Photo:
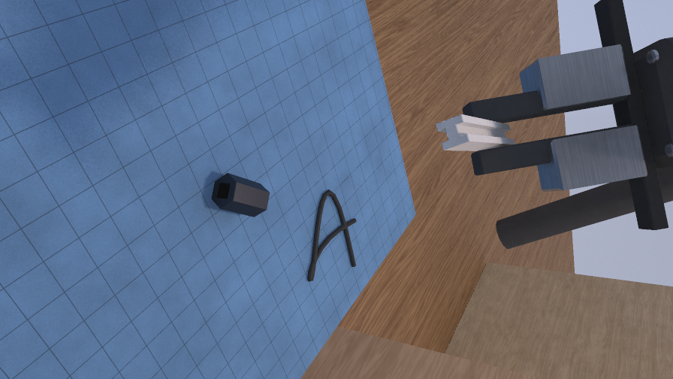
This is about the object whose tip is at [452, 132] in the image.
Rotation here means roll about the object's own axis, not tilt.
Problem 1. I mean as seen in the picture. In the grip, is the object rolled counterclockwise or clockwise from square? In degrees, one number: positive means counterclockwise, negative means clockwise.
7

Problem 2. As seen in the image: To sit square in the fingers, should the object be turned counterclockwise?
No

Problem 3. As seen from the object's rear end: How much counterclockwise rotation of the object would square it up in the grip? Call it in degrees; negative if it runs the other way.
7

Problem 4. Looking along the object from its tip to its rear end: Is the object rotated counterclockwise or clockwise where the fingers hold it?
Counterclockwise
